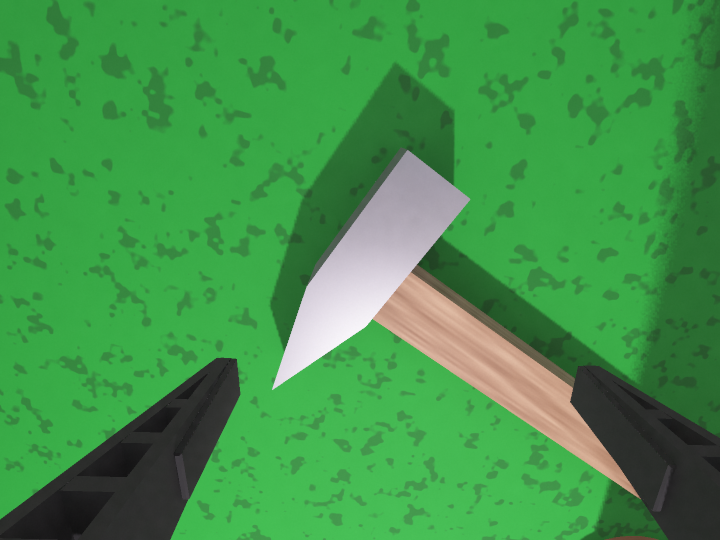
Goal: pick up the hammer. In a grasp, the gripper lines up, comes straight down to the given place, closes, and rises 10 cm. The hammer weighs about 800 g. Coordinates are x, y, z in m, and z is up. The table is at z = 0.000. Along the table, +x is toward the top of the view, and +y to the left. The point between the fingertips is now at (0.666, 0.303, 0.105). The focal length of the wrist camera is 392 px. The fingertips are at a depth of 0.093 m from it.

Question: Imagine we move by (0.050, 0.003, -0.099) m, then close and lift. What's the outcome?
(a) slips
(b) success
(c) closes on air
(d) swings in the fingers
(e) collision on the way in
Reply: a

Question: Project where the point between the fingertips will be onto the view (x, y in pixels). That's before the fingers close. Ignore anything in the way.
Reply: (382, 146)

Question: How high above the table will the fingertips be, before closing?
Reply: 0.006 m

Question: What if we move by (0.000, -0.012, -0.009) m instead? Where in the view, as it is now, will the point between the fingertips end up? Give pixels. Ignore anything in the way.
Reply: (448, 360)

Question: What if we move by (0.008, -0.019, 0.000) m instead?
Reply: (490, 350)

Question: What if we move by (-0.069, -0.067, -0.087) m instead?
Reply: (518, 395)
